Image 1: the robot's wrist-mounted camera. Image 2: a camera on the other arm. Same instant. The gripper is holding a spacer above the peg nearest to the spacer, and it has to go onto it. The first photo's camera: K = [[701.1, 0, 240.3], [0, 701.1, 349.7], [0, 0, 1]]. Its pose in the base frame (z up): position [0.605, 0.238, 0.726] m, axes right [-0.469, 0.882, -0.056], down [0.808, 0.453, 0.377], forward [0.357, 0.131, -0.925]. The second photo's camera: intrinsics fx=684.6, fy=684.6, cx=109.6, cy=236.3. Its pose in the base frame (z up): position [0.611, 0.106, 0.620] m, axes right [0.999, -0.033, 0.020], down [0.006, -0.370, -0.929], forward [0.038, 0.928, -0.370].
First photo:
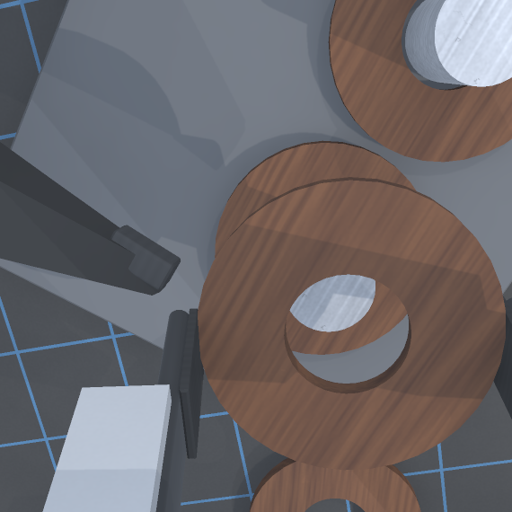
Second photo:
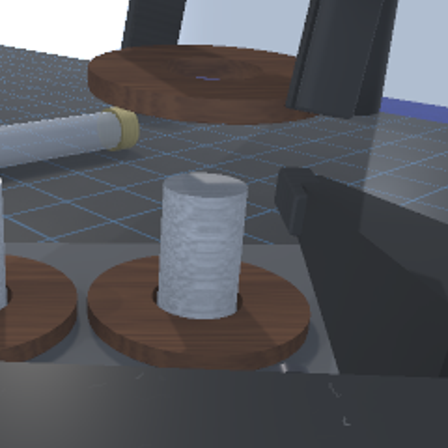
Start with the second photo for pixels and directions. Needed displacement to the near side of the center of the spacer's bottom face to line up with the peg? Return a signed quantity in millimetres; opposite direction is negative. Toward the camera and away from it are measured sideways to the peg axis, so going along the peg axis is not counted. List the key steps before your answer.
The second photo: leading end at (209, 89), peg at (205, 184)
The first photo: leading end at (346, 327), peg at (329, 289)
Let g be the gap along the axis, d the offset away from the second photo's camera, and s the offset to the right in the second photo
s ≈ -0.7 mm
In the second photo it looks 23.0 mm out along the axis: 0.96 g + 0.29 d = 23.0
In the first photo it looks 8.2 mm out along the axis: 0.3 g + 0.75 d + 0.58 s = 8.2
Solving: g = 23.3 mm, d = 2.2 mm
Answer: 2.2
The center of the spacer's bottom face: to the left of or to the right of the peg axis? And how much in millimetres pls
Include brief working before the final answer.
Leading end at (209, 89), peg at (205, 184)
Gap along the axis ≈ 23.4 mm
Pushed straight on, it lands at (203, 182)
Its miss has a component of 2.6 px left
Scale that way ≈ 3.98 px/mm
Offset = 2.6 / 3.98 = 0.7 mm
Answer: 0.7 mm left
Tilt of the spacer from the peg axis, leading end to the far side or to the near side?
far side
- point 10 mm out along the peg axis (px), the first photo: (332, 302)
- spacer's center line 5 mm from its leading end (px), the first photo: (346, 335)
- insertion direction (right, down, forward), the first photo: [0.06, -0.38, 0.92]
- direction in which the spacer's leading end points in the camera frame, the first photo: [0.13, -0.35, 0.93]
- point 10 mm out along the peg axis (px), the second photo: (208, 145)
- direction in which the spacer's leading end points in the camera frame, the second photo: [-0.03, 0.90, 0.44]
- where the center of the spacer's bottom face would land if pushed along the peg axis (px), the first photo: (338, 292)
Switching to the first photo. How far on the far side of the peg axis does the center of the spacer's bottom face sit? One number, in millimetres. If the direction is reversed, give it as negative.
1.2
